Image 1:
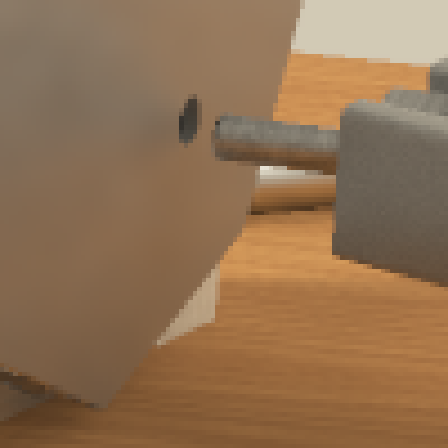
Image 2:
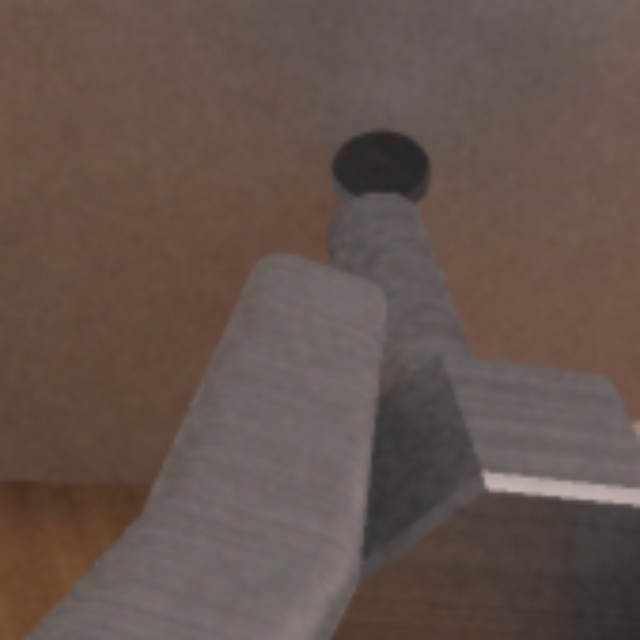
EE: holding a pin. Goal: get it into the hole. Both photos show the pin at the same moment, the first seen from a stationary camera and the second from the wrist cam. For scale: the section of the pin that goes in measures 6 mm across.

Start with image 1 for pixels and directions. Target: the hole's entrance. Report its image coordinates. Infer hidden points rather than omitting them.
(189, 120)

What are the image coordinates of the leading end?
(216, 136)

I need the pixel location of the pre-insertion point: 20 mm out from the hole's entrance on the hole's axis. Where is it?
(329, 148)

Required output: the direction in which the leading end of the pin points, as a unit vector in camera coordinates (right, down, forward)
[-0.98, -0.13, 0.12]

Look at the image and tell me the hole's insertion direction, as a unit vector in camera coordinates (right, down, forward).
[-0.93, -0.18, 0.32]

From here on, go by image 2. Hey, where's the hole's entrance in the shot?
(380, 174)

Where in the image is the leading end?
(371, 225)

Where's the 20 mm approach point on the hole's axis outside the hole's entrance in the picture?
(386, 374)

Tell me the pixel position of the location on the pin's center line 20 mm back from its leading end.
(451, 461)

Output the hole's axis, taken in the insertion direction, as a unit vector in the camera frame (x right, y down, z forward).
[-0.10, -0.43, 0.90]

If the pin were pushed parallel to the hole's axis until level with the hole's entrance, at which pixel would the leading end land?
(370, 190)

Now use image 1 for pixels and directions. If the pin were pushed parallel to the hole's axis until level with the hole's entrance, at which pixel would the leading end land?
(188, 130)

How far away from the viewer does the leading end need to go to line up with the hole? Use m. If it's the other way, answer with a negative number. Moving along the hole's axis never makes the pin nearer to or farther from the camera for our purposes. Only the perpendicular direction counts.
-0.0003

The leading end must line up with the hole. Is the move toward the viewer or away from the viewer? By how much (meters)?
0.0003 m toward

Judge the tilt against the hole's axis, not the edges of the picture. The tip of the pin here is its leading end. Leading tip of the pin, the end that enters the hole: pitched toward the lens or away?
Toward the lens

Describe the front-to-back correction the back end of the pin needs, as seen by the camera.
Leaning toward the camera

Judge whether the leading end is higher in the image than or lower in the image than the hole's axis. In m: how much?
0.0013 m lower

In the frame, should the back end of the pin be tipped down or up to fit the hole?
down

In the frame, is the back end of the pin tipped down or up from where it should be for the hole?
up

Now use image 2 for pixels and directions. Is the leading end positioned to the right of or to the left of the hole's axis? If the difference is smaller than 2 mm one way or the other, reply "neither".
neither
